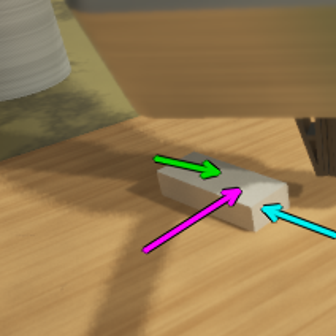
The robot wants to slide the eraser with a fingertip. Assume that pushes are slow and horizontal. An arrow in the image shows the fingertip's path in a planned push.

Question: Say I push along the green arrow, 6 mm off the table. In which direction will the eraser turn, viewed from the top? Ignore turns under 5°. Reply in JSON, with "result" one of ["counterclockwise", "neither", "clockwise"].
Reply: {"result": "clockwise"}
